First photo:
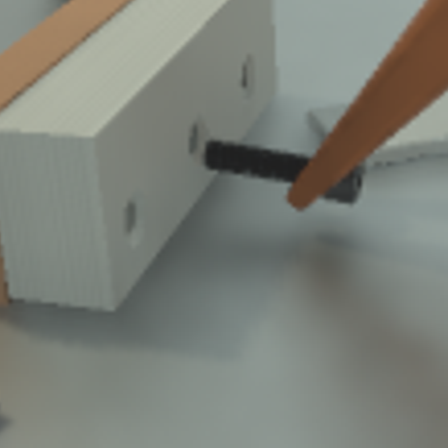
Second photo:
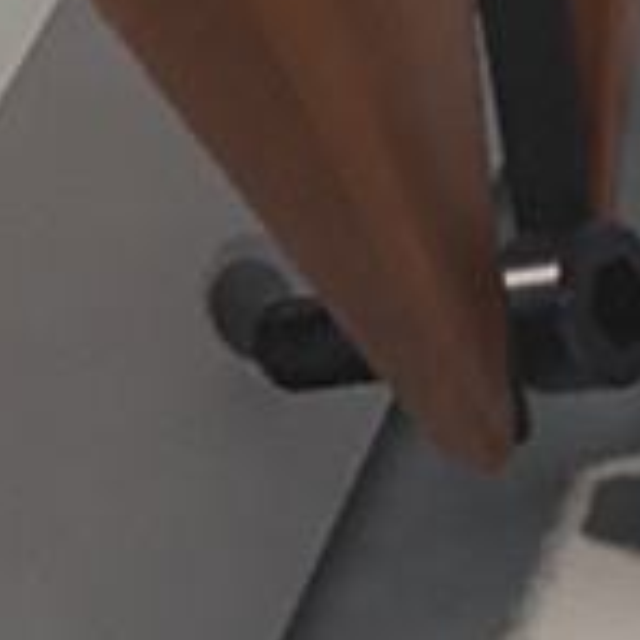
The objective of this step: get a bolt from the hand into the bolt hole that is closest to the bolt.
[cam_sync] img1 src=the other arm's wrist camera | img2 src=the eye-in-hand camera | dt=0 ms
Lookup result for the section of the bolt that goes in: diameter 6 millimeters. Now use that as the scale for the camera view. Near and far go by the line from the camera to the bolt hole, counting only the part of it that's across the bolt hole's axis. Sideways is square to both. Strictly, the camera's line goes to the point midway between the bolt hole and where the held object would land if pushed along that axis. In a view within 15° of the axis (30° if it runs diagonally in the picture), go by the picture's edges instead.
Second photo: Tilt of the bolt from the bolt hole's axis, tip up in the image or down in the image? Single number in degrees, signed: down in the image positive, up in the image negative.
-5
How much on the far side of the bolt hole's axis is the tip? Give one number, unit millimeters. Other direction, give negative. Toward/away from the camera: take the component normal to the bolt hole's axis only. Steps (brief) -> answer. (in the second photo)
The second photo: tip at (287, 347), bolt hole at (267, 307)
The first photo: tip at (208, 153), bolt hole at (198, 140)
Let g be the gap along the axis, d the offset away from the second photo's camera, and s the offset downward in the second photo
s ≈ 2.7 mm
In the second photo it looks 0.4 mm out along the axis: 0.57 g + 0.82 d - 0.02 s = 0.4
In the first photo it looks 2.0 mm out along the axis: 0.94 g + 0.32 d - 0.09 s = 2.0
Solving: g = 2.9 mm, d = -1.4 mm
Answer: -1.4
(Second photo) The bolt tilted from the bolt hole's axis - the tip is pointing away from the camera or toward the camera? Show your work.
If it were straight, the bolt would be seen about 35° from end-on
It's seen about 39° from end-on
Its back end leans 39 - 35 = 4° away from the camera, so its tip points toward the camera
Answer: toward
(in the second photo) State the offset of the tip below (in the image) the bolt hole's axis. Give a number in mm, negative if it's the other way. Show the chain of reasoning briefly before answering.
Tip at (287, 347), bolt hole at (267, 307)
Gap along the axis ≈ 2.9 mm
Pushed straight in, it lands at (263, 353)
Its miss has a component of 43.4 px down in the image
Scale that way ≈ 15.81 px/mm
Offset = 43.4 / 15.81 = 2.7 mm
Answer: 2.7
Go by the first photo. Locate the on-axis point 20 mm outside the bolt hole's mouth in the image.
(300, 147)
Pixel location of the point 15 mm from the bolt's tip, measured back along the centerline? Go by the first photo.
(284, 166)
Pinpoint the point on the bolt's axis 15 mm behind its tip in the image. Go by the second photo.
(446, 326)
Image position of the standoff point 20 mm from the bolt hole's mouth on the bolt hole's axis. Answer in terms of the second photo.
(455, 252)
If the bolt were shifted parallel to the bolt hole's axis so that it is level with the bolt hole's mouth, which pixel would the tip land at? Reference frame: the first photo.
(193, 152)
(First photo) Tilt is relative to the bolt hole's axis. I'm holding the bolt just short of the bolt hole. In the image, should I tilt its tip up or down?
Down
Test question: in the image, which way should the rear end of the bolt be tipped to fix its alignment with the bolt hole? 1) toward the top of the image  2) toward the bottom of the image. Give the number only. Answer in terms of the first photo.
1
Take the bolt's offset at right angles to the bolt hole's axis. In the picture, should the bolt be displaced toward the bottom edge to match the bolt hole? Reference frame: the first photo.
No
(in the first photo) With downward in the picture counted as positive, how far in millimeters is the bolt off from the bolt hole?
+2.3 mm
